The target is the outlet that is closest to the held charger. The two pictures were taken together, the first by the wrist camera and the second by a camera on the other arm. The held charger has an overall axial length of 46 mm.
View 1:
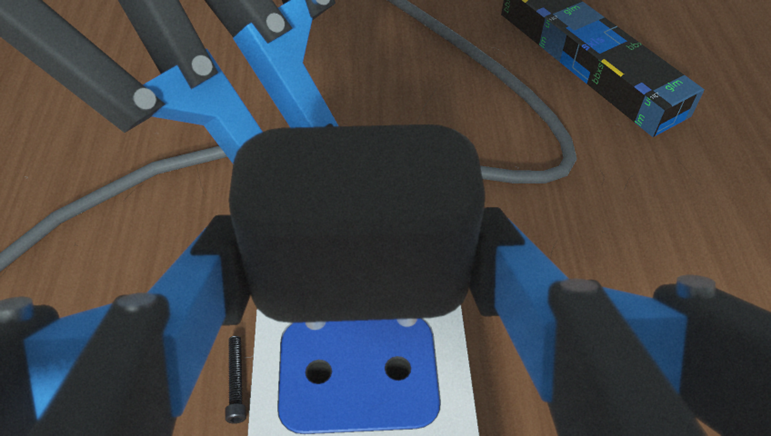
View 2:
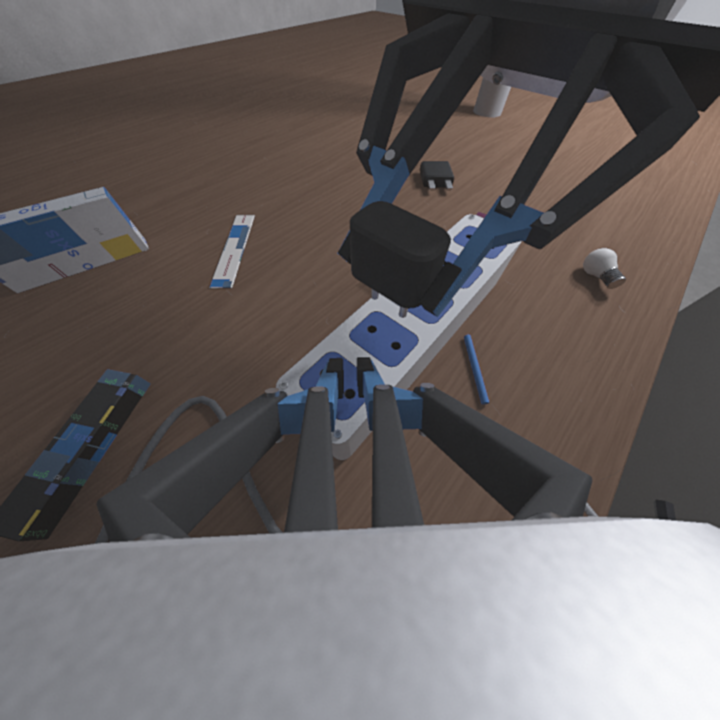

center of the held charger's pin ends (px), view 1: [361, 320]
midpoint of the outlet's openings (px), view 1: [358, 370]
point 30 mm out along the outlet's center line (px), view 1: [355, 304]
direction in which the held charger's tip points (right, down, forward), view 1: [-0.01, 0.63, 0.77]
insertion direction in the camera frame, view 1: [-0.01, 0.62, 0.78]
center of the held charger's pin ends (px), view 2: [388, 306]
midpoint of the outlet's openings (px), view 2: [383, 337]
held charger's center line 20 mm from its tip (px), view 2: [392, 277]
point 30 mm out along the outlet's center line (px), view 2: [388, 303]
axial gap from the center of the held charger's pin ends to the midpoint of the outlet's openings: 26.2 mm
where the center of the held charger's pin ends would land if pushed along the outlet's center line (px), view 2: [384, 334]
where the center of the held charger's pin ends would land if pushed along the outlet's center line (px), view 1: [362, 376]
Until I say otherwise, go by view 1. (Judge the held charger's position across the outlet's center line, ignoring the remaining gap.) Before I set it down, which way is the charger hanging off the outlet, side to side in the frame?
Right
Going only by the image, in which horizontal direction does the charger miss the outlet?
Rightward
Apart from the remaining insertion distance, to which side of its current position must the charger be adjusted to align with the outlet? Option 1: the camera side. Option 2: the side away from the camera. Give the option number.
2
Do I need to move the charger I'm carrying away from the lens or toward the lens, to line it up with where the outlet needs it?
I need to move it away from the lens.
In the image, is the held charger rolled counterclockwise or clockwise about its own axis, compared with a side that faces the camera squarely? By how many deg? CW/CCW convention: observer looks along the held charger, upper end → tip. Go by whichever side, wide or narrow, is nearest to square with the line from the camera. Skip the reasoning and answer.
0°
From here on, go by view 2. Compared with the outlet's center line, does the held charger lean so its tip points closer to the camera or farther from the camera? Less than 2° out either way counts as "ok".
ok
